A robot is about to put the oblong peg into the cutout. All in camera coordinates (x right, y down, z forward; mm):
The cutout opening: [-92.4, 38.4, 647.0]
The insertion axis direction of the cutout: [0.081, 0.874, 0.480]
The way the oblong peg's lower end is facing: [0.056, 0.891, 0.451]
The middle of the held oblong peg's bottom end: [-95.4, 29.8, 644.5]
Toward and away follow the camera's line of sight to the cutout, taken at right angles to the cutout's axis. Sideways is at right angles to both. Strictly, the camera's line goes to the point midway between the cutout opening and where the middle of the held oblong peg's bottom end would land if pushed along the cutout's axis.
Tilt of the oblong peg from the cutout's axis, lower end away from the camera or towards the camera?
Towards

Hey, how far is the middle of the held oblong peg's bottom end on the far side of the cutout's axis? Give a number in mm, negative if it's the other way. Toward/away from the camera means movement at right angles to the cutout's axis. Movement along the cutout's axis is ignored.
2.4

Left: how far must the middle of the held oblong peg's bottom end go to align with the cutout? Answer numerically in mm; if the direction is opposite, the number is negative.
-1.8

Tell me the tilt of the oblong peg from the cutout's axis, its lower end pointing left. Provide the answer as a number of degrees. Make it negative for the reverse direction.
1.8
